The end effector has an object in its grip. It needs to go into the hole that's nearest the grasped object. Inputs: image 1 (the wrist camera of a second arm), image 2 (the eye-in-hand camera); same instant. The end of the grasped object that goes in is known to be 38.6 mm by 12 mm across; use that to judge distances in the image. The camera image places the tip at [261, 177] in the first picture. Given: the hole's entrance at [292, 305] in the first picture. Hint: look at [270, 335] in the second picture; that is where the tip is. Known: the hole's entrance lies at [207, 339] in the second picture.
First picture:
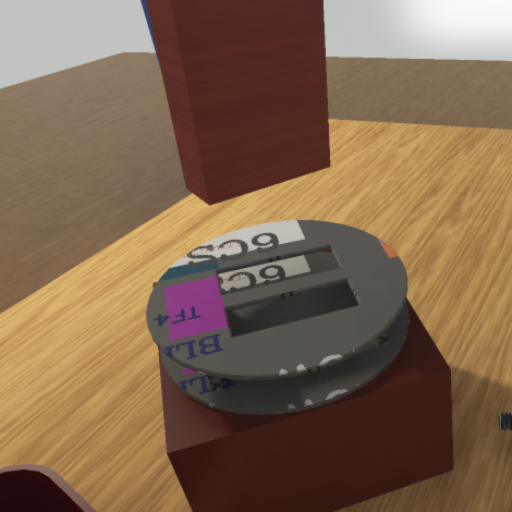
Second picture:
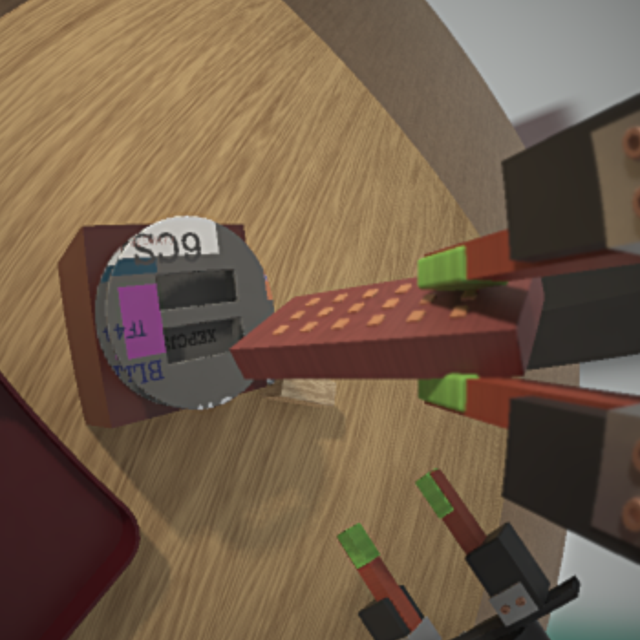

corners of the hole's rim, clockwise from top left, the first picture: [225, 307], [347, 279], [360, 303], [232, 336]
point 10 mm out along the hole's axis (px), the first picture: [287, 281]
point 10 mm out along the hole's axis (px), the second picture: [218, 338]
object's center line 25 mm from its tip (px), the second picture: [322, 330]
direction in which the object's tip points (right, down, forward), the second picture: [-0.73, 0.07, 0.68]
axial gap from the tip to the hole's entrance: 46.7 mm
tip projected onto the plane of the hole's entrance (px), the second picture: [204, 341]
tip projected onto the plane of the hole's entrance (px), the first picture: [289, 307]
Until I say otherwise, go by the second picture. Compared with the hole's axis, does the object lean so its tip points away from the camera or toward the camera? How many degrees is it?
4° toward
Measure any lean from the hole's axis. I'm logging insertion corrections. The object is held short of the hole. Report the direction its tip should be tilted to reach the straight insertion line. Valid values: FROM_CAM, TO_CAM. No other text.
FROM_CAM
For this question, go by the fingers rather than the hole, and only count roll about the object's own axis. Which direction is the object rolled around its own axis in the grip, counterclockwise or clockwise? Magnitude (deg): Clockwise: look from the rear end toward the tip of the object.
30° counterclockwise
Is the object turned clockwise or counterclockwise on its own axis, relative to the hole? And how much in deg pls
23° counterclockwise
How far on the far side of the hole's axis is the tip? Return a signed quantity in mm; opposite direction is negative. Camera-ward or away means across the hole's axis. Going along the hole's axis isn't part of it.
-1.3
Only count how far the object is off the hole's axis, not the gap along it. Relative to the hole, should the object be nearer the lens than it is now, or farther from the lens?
Farther
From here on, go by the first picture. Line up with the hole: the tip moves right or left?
right
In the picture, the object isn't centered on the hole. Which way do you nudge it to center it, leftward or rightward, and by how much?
Rightward, 1.3 mm
